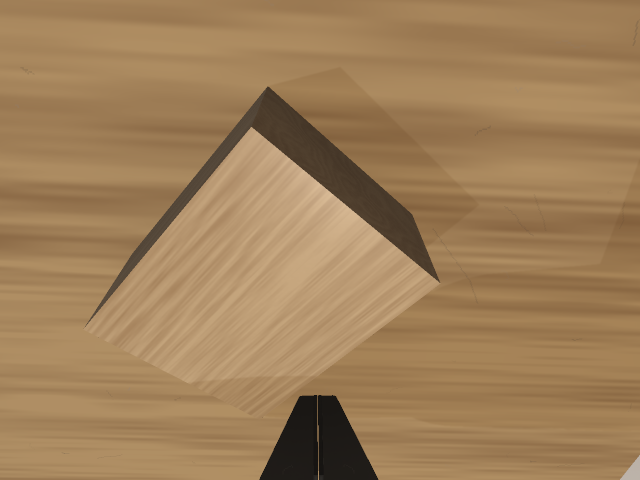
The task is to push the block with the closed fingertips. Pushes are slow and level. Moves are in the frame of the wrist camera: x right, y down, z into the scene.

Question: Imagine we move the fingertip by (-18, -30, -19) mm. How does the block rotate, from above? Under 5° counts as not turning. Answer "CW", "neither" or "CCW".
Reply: CW

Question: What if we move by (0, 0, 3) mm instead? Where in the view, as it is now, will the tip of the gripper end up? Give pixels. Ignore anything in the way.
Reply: (318, 395)
